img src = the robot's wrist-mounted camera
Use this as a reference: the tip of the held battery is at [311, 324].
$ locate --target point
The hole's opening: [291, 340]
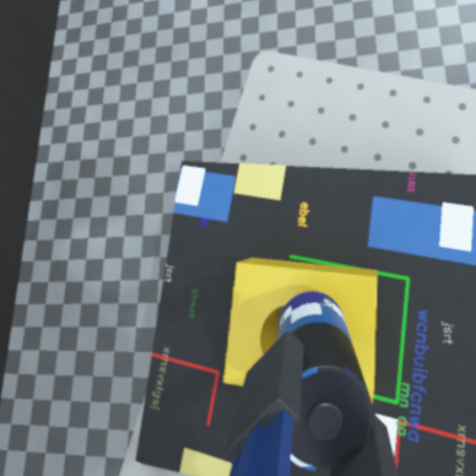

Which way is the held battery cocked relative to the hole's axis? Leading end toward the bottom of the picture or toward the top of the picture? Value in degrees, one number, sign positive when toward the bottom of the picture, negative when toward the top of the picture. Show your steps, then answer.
Leading end at [311, 324]
50 mm back along its center line: [324, 419]
If it were straight, that would be at [273, 379]
The difference has a component of 40.3 px toward the bottom of the picture
At about 4.43 px/mm, that's 40.3 / 4.43 = 9.1 mm
Its rear end leans asin(9.1 / 50) = 10° that way, so its leading end points toward the top of the picture
Answer: -10
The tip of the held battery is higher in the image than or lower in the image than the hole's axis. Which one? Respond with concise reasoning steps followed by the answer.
Leading end at [311, 324], hole at [291, 340]
Gap along the axis ≈ 7.9 mm
Pushed straight in, it lands at [315, 319]
Its miss has a component of 22.4 px toward the top of the picture
Scale that way ≈ 2.68 px/mm
Offset = 22.4 / 2.68 = 8.4 mm
Answer: Higher
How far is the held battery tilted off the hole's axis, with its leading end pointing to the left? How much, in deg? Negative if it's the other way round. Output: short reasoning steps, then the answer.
Leading end at [311, 324]
50 mm back along its center line: [324, 419]
If it were straight, that would be at [273, 379]
The difference has a component of 49.6 px to the right
At about 3.74 px/mm, that's 49.6 / 3.74 = 13.3 mm
Its rear end leans asin(13.3 / 50) = 15° that way, so its leading end points to the left
Answer: 15
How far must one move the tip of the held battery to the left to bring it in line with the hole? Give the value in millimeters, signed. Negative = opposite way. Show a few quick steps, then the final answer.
Leading end at [311, 324], hole at [291, 340]
Gap along the axis ≈ 7.9 mm
Pushed straight in, it lands at [315, 319]
Its miss has a component of 23.7 px to the right
Scale that way ≈ 2.36 px/mm
Offset = 23.7 / 2.36 = 10.0 mm
Answer: 10.0
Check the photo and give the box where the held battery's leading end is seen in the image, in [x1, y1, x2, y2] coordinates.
[278, 290, 343, 358]
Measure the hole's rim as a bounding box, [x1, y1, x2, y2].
[260, 304, 323, 377]
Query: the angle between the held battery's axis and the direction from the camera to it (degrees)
26
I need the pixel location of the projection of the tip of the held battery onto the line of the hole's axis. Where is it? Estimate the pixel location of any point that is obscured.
[286, 346]
